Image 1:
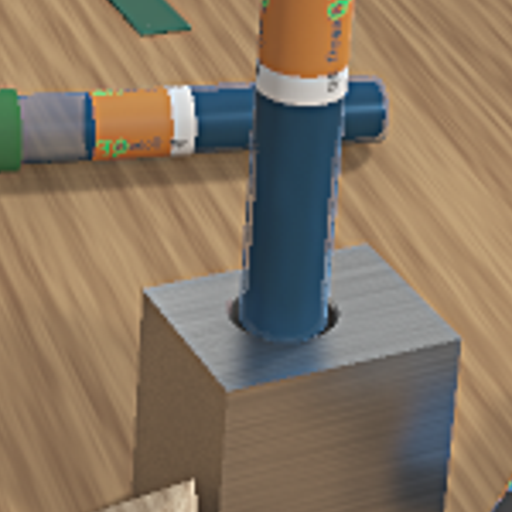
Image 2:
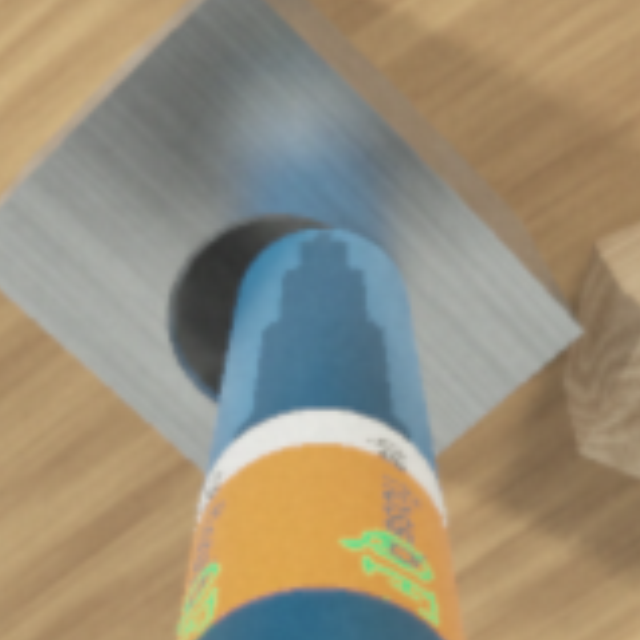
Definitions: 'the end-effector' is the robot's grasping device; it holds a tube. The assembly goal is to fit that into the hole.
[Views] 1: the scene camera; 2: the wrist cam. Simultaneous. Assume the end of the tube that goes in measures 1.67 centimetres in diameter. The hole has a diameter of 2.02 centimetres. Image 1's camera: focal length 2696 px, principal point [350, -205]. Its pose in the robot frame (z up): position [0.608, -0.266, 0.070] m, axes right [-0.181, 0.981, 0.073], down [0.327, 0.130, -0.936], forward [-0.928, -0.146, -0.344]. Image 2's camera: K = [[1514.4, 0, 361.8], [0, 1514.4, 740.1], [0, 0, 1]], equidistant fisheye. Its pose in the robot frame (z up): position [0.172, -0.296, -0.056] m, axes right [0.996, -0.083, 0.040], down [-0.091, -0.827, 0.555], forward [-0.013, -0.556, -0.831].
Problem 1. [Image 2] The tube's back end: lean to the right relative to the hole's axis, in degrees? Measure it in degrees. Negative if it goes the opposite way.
-1

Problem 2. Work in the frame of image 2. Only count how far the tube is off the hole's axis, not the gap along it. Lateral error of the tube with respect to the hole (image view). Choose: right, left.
Right
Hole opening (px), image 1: [282, 310]
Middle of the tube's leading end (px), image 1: [282, 322]
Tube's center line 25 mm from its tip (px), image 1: [291, 204]
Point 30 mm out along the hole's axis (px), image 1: [293, 170]
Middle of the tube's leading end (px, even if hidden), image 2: [323, 307]
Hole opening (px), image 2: [277, 319]
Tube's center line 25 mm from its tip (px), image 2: [322, 398]
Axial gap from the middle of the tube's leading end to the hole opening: 0.3 mm
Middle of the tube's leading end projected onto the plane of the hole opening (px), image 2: [323, 306]
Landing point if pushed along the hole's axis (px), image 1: [281, 323]

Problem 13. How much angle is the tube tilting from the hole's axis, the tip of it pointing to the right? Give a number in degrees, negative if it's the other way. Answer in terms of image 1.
0

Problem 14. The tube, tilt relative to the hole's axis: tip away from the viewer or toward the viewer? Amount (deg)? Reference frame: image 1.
1 deg toward
